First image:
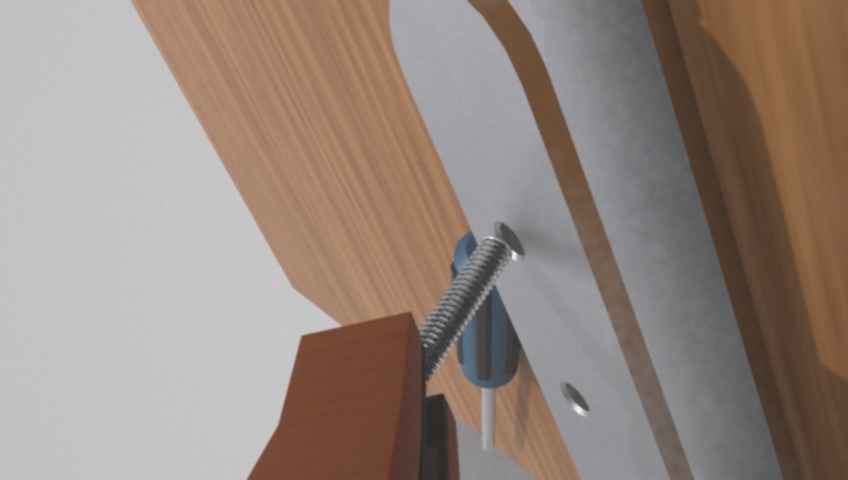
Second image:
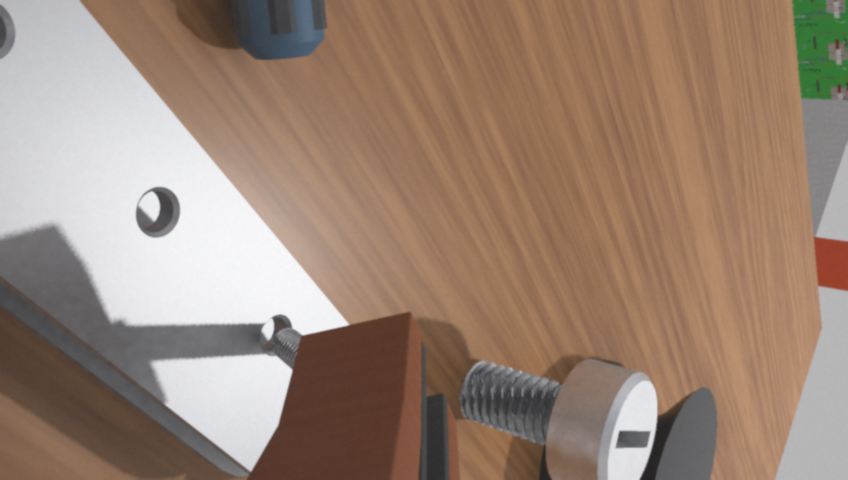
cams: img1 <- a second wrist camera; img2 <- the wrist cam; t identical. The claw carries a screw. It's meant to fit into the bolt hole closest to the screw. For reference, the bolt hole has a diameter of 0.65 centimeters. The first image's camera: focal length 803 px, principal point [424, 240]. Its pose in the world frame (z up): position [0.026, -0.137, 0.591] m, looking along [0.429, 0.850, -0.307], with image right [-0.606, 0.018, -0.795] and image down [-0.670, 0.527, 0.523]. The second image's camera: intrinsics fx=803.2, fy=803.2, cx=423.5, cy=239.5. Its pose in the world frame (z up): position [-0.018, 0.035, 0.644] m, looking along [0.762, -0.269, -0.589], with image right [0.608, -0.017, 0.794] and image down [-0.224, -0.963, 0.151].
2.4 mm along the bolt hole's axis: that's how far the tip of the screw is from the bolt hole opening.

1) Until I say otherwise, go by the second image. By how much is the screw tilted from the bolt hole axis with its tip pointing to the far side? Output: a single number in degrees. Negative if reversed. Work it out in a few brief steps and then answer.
Tip at [285, 342]
10 mm back along its center line: [308, 361]
If it were straight, that would be at [325, 355]
The difference has a component of 11.3 px to the near side
At about 3.8 px/mm, that's 11.3 / 3.8 = 3.0 mm
Its tail end leans asin(3.0 / 10) = 17° that way, so its tip points to the far side
So: 17
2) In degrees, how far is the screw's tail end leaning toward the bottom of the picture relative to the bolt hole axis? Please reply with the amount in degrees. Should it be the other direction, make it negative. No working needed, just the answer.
10
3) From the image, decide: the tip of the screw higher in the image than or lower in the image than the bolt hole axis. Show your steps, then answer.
Tip at [285, 342], bolt hole at [276, 335]
Gap along the axis ≈ 2.4 mm
Pushed straight in, it lands at [276, 339]
Its miss has a component of 4.1 px toward the bottom of the picture
Scale that way ≈ 5.5 px/mm
Offset = 4.1 / 5.5 = 0.7 mm
So: Lower
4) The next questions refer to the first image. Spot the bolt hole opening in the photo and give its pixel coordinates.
[508, 241]
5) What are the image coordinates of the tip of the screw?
[498, 247]
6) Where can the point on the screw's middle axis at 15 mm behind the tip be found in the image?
[451, 316]
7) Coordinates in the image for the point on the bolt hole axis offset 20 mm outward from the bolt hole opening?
[413, 306]
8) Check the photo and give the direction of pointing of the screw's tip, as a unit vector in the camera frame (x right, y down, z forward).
[0.54, -0.72, 0.43]
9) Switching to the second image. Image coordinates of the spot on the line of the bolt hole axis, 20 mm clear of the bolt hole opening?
[357, 361]
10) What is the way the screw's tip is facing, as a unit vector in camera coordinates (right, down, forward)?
[-0.54, -0.21, 0.82]
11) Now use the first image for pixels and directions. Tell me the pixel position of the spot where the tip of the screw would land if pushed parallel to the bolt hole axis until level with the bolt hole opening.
[509, 239]
